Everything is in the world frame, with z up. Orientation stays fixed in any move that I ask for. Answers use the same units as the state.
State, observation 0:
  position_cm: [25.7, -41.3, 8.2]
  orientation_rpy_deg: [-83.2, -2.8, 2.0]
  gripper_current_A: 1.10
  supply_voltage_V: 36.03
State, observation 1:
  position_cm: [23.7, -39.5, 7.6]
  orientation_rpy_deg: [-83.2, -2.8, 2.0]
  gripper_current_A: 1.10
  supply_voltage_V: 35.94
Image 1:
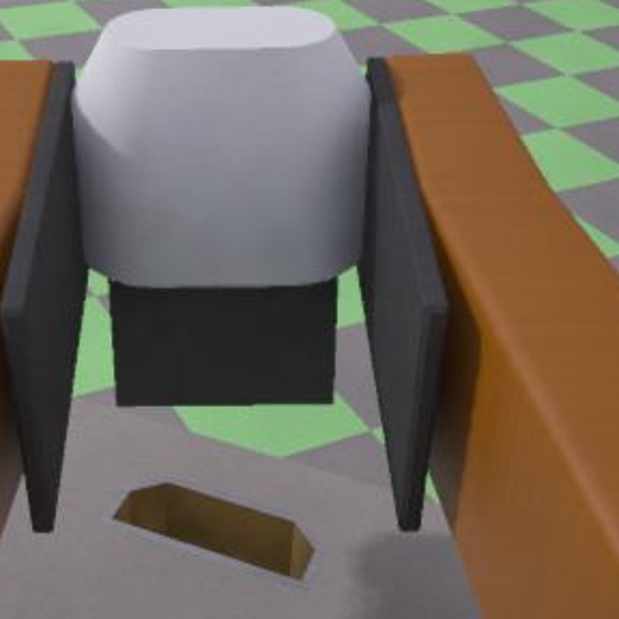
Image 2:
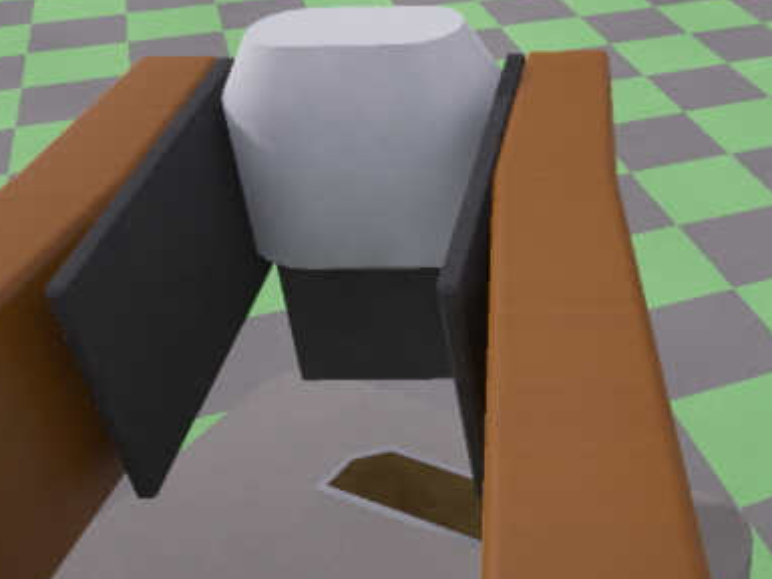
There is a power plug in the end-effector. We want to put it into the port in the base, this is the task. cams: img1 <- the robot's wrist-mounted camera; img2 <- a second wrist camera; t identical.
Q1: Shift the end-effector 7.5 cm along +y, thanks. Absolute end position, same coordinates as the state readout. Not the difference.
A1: [23.7, -32.0, 7.6]

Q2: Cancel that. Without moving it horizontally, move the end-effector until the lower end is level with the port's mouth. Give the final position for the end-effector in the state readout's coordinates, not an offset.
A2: [23.7, -39.5, 5.7]
